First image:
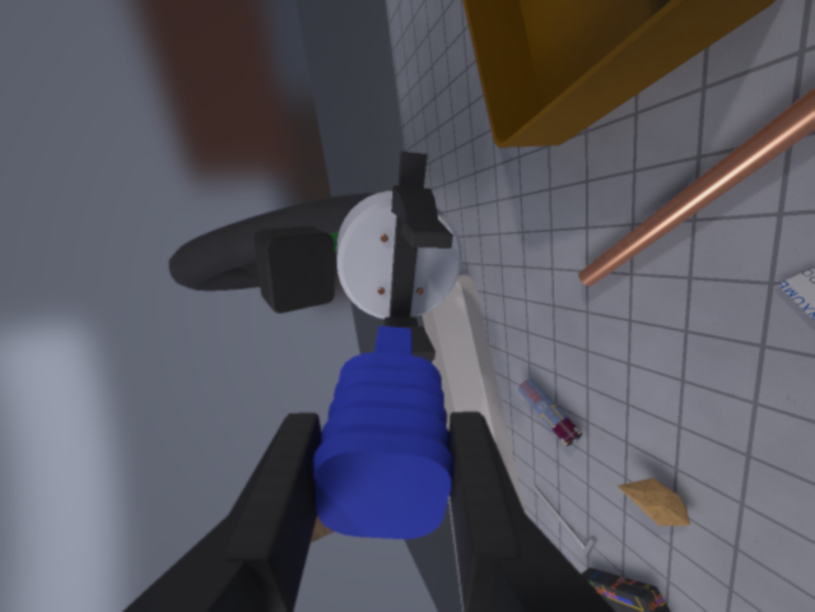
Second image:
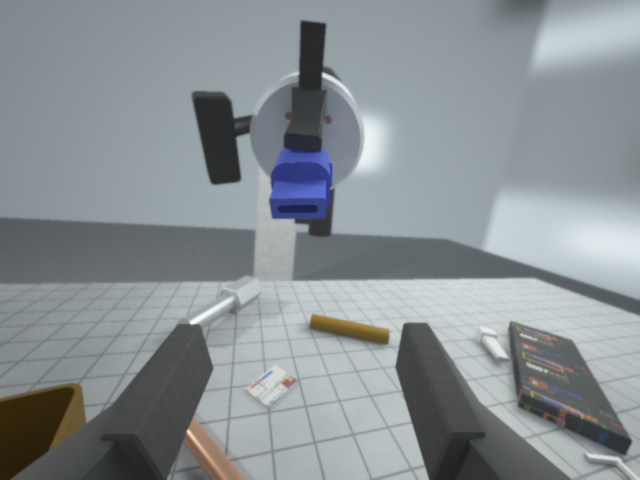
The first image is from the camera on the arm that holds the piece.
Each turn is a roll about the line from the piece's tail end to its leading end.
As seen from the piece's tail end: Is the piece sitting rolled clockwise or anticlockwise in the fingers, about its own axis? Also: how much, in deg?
6° clockwise
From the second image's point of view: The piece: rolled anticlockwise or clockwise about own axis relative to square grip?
Anticlockwise
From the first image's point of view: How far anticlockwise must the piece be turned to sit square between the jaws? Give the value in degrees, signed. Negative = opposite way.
+6
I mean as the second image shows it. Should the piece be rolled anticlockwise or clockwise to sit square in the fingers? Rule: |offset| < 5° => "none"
Clockwise
